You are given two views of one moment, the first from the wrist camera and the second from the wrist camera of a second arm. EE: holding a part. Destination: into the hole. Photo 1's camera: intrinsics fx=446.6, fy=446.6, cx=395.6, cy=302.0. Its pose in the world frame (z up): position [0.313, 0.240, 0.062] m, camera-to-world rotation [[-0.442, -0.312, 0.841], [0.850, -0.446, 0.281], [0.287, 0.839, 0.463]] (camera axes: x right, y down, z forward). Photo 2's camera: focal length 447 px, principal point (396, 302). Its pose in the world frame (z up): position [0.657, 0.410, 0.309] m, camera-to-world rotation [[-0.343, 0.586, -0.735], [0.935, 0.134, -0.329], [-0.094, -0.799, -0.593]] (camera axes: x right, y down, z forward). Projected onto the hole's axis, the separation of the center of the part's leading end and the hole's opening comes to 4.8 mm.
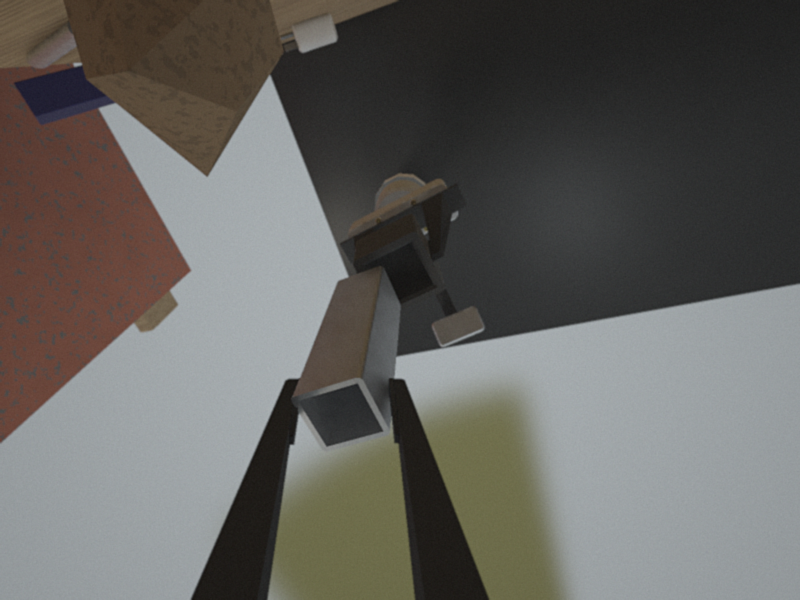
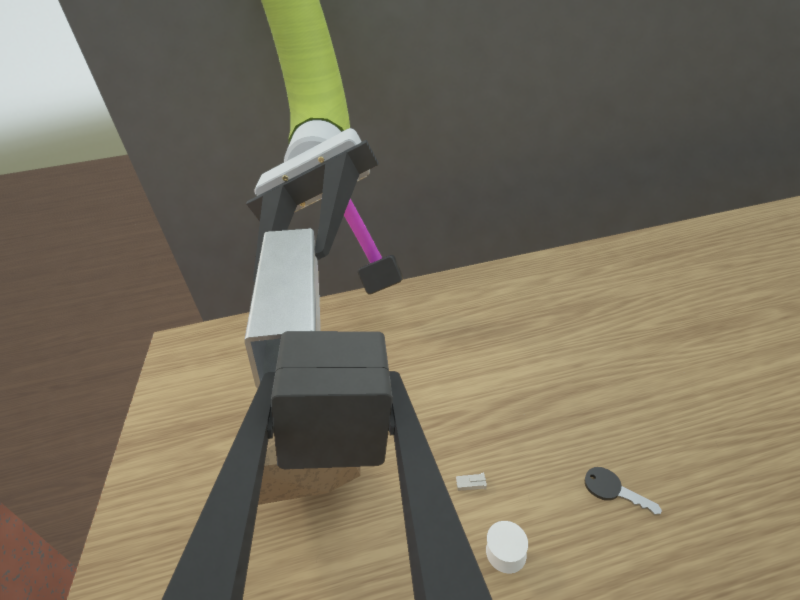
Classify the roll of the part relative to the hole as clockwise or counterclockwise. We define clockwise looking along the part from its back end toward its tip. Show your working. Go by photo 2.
Across its tip, its midline runs from (250, 365) to (319, 357)
Matched to the hole, that would run from (249, 362) to (320, 359)
So it's rolled about 5° clockwise
=> clockwise
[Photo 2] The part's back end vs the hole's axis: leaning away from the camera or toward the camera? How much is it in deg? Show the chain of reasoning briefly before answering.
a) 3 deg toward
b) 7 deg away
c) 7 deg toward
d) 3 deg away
Tip at (285, 361)
50 mm back along its center line: (289, 299)
If it were straight, that would be at (294, 295)
The difference has a component of 3.7 px away from the camera
At about 1.54 px/mm, that's 3.7 / 1.54 = 2.4 mm
Its back end leans asin(2.4 / 50) = 3° that way, so its tip points toward the camera
=> d
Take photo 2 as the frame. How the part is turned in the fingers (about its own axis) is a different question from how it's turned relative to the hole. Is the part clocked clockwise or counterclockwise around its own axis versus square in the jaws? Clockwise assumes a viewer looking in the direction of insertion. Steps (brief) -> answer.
Across its tip, its midline runs from (250, 365) to (319, 357)
Square in the fingers, that would run from (256, 375) to (314, 346)
So it's rolled about 26° counterclockwise
=> counterclockwise
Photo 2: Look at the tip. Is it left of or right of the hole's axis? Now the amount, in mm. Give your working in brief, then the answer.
Tip at (285, 361), hole at (333, 368)
Gap along the axis ≈ 4.8 mm
Pushed straight in, it lands at (284, 368)
Its miss has a component of 48.9 px left
Scale that way ≈ 2.35 px/mm
Offset = 48.9 / 2.35 = 20.8 mm
=> left, 20.8 mm
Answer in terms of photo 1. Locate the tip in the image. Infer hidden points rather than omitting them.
(369, 294)
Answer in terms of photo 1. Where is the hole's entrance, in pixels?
(399, 276)
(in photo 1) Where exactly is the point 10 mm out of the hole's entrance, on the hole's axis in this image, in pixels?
(400, 283)
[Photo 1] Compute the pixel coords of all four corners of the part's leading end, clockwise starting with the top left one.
(335, 281), (382, 264), (401, 307), (356, 322)
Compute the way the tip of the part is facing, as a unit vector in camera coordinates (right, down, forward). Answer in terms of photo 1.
[0.05, -0.46, 0.89]
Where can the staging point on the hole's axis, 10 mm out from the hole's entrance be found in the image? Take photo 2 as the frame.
(333, 353)
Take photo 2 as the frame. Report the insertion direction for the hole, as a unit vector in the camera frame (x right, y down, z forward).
[0.10, 0.58, -0.81]
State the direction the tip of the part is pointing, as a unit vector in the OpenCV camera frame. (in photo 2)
[0.16, 0.55, -0.82]
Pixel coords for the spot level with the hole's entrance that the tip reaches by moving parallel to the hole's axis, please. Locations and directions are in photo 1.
(369, 291)
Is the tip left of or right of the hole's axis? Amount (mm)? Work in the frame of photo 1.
left, 18.3 mm
